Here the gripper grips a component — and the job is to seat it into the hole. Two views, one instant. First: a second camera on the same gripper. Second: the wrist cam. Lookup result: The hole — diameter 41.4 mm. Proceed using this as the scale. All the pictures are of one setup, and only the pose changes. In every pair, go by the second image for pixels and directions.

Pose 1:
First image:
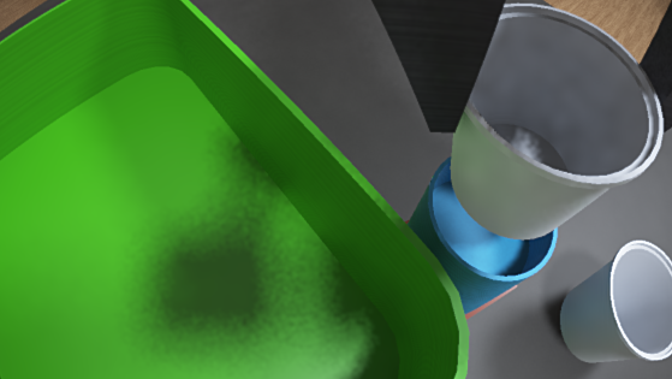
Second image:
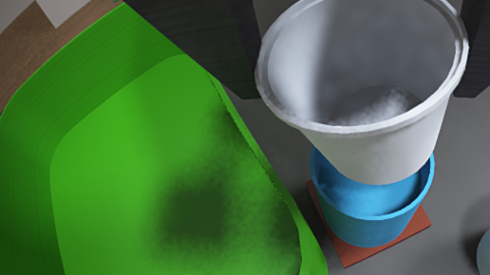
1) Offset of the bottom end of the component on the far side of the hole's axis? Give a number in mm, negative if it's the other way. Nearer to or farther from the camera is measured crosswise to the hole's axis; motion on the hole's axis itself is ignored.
5

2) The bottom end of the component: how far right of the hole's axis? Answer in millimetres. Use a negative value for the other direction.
1

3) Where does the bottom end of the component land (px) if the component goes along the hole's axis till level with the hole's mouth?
(377, 146)

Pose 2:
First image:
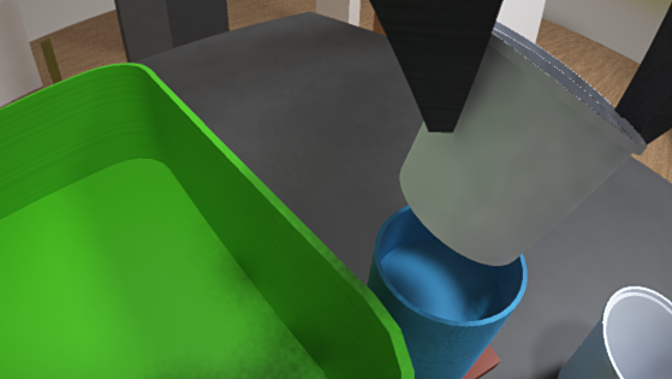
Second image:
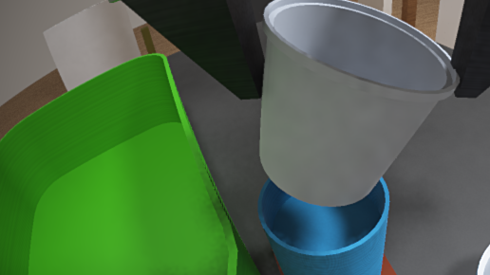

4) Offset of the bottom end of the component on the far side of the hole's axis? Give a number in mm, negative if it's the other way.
4

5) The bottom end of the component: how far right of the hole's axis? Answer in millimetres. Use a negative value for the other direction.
1

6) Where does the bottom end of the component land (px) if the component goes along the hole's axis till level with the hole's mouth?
(324, 186)

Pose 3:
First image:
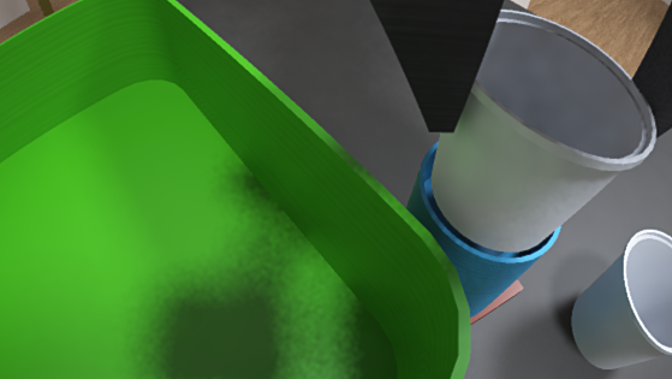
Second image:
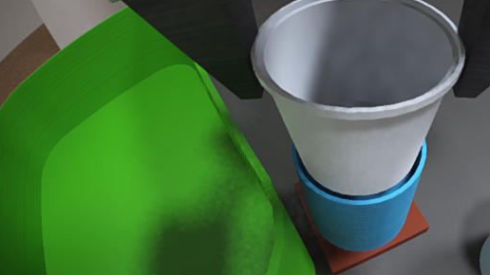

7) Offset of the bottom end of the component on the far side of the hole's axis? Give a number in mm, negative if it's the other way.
-1

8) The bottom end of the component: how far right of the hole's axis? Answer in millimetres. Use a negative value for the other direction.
0

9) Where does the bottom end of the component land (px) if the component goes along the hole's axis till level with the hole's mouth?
(358, 144)

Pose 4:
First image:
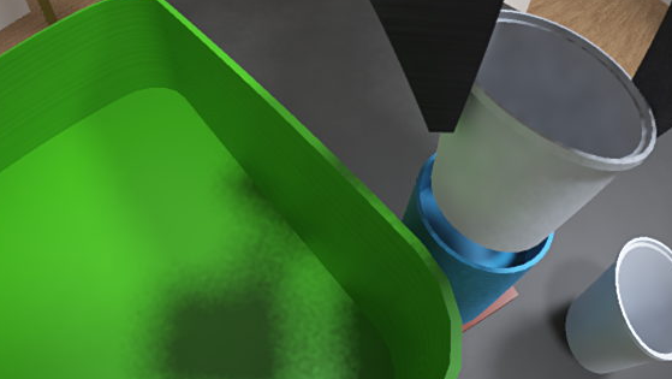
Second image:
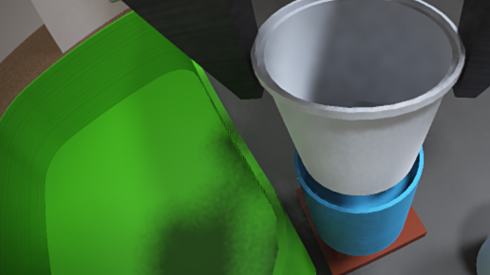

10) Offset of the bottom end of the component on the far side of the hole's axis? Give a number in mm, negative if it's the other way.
0

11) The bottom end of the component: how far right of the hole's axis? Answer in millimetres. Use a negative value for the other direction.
0

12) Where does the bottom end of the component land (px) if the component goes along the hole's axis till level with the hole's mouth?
(358, 152)
